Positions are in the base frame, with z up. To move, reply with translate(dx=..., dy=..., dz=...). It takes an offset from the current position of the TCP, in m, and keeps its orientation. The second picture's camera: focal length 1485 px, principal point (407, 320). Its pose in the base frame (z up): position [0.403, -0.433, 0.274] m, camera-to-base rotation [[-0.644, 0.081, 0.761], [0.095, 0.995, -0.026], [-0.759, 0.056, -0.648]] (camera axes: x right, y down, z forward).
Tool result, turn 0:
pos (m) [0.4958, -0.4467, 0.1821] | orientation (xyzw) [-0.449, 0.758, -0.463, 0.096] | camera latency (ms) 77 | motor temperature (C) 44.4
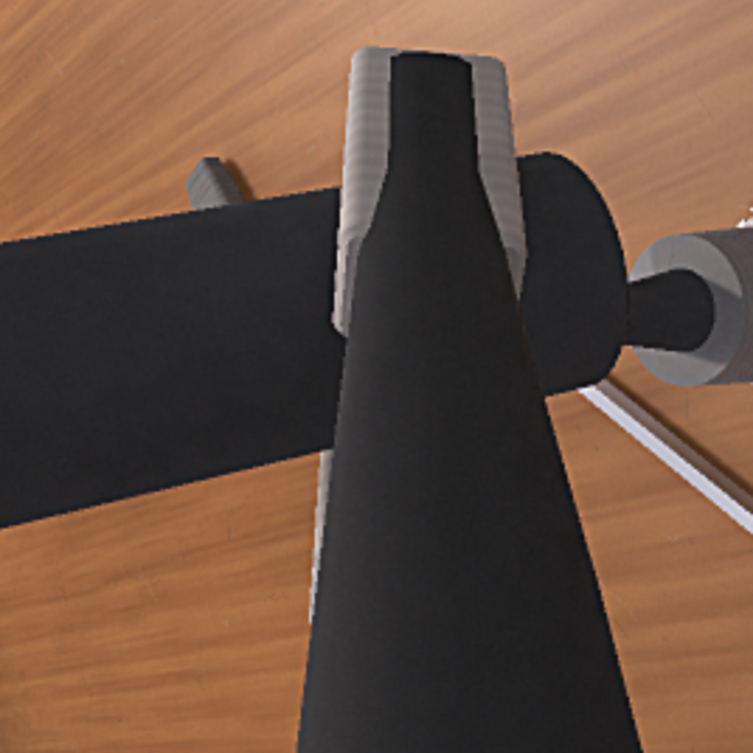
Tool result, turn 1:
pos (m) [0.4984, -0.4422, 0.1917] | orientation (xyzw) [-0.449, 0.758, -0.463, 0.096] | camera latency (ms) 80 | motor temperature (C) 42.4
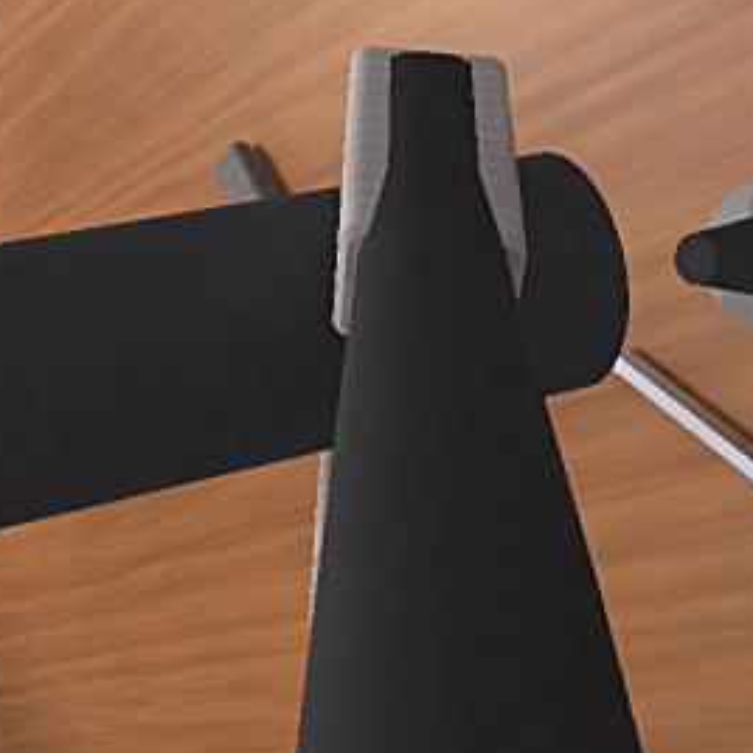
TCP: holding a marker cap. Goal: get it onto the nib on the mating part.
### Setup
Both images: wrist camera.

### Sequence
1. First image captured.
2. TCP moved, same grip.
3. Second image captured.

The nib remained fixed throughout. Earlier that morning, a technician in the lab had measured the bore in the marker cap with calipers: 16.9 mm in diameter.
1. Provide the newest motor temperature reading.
42.4 C
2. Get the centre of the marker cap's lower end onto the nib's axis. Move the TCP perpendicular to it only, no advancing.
translate(dx=-0.0017, dy=-0.0003, dz=0.0000)
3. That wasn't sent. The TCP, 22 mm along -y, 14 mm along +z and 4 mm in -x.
translate(dx=-0.0040, dy=-0.0220, dz=0.0140)
